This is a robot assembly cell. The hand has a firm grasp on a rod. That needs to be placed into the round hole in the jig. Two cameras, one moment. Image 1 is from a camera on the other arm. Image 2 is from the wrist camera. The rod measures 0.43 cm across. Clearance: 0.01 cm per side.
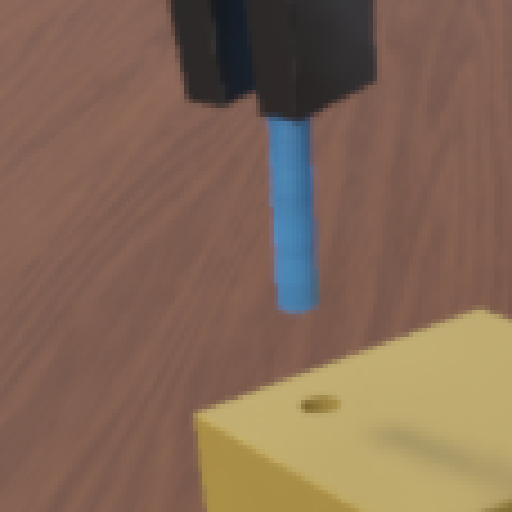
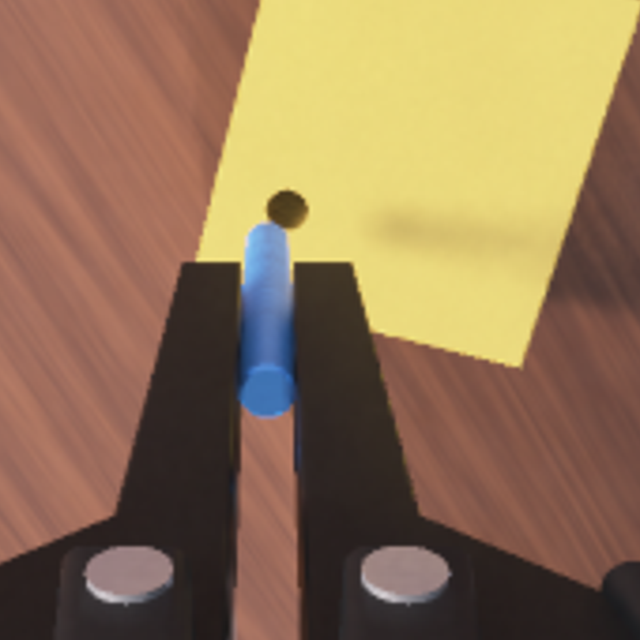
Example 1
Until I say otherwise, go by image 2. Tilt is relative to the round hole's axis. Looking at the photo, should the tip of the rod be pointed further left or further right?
It should be pointed further right.
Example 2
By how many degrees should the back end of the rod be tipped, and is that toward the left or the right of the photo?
2°, toward the left.
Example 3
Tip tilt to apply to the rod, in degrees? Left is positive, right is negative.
-2°
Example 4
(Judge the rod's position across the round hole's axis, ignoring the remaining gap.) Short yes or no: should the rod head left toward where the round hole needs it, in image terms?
No
